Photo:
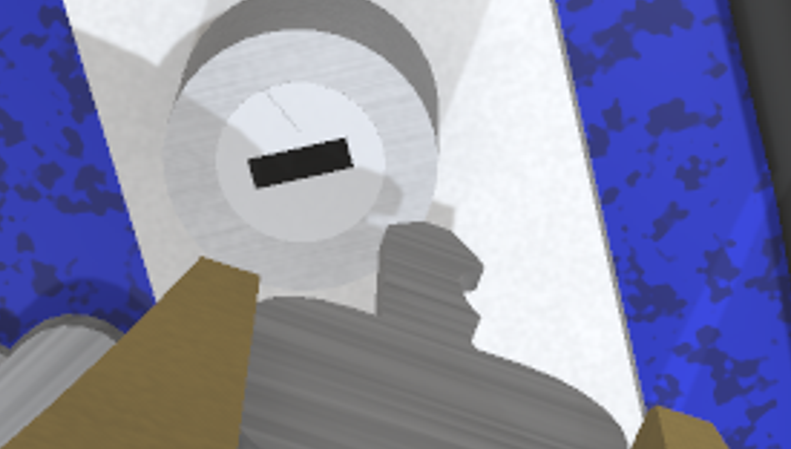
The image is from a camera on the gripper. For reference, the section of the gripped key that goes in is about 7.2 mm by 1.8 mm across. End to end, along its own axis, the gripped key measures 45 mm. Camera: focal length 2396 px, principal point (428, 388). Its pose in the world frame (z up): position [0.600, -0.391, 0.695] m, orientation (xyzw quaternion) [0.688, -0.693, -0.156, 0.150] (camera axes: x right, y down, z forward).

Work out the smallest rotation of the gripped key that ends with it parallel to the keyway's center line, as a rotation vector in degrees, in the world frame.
[0, 0, 0]
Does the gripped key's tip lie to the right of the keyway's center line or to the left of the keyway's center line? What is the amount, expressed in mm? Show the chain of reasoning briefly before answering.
Tip at (432, 237), keyway at (300, 163)
Gap along the axis ≈ 19.2 mm
Pushed straight in, it lands at (433, 147)
Its miss has a component of 131.5 px to the right
Scale that way ≈ 12.81 px/mm
Offset = 131.5 / 12.81 = 10.3 mm
So: right, 10.3 mm
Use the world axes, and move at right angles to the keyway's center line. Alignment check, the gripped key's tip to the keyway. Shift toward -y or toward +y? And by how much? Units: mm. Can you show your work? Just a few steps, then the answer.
Move to the right ≈ -10.3 mm, along [-0.10, -0.99, 0.00]
Move further from the camera ≈ 2.3 mm, along [-0.99, 0.10, 0.00]
y: -10.3 × -0.99 + 2.3 × 0.1 = 10.4 mm
So: +y, 10.4 mm
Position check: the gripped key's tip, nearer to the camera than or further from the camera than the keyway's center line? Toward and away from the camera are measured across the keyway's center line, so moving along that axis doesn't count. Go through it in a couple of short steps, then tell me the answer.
Tip at (432, 237), keyway at (300, 163)
Gap along the axis ≈ 19.2 mm
Pushed straight in, it lands at (433, 147)
Its miss has a component of 28.1 px nearer to the camera
Scale that way ≈ 12.13 px/mm
Offset = 28.1 / 12.13 = 2.3 mm
So: nearer
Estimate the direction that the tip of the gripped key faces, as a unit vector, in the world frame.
[0.00, 0.00, -1.00]
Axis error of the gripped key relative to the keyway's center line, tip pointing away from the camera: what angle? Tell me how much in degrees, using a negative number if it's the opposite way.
0
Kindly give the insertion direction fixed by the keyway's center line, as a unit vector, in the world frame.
[0.00, 0.00, -1.00]
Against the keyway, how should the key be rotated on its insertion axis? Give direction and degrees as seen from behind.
Anticlockwise 33°
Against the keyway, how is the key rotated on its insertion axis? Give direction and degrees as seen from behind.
Clockwise 33°
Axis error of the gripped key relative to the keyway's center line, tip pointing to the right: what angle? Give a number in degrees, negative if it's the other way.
0
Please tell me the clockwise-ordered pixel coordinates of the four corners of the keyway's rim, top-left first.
(247, 159), (345, 136), (353, 167), (255, 189)
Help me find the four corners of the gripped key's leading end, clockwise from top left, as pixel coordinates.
(422, 220), (451, 230), (442, 253), (413, 243)
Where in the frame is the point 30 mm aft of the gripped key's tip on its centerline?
(430, 421)
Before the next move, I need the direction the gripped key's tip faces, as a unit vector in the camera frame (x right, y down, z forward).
[0.01, -0.42, 0.91]
